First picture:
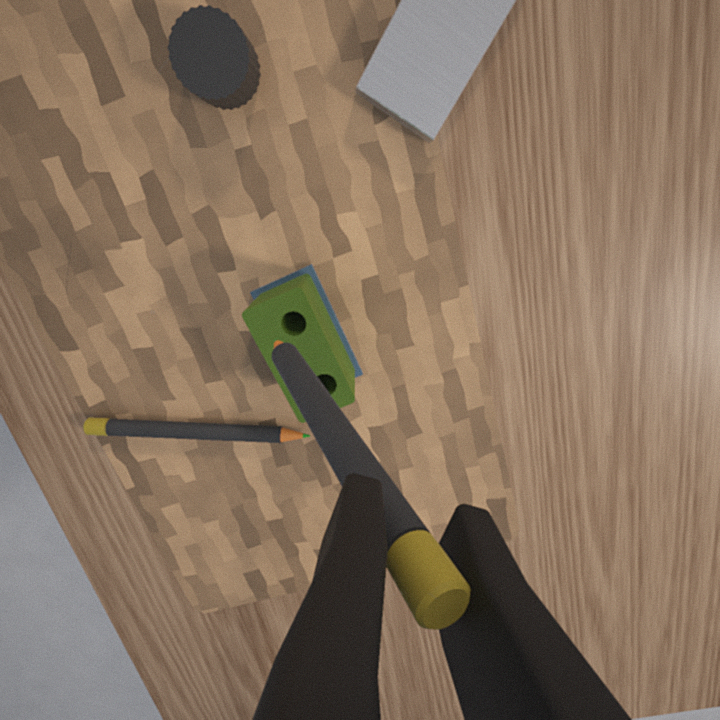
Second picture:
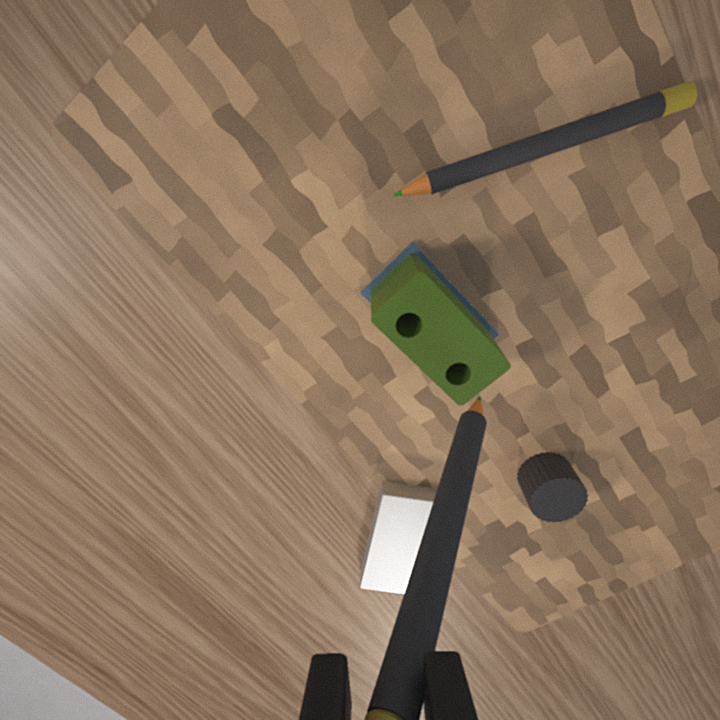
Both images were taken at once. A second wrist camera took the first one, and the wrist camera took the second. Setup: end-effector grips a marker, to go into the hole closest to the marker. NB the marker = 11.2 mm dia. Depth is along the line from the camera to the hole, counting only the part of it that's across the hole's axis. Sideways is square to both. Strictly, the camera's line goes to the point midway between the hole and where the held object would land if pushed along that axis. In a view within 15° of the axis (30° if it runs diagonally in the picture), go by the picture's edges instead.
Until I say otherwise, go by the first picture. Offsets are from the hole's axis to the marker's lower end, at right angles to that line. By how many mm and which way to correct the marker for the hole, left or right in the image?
4.0 mm right
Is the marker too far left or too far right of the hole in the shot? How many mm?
Left, 4.0 mm
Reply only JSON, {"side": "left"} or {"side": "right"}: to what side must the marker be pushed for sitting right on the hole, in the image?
{"side": "right"}
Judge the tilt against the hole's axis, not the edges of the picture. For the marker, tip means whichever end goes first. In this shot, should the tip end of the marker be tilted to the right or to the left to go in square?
It should be tilted to the right.
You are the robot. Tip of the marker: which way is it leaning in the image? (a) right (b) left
b
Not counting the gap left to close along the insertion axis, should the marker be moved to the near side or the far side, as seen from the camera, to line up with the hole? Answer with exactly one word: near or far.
near
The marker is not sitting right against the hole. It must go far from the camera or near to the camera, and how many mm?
Near to the camera, by 2.6 mm.
